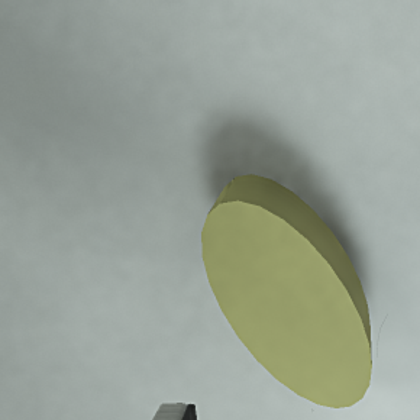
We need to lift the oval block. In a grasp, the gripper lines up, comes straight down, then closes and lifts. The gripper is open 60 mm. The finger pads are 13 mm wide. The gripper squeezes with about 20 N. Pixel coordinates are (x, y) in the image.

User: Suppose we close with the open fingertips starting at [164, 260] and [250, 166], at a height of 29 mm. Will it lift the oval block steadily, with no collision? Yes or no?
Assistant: No
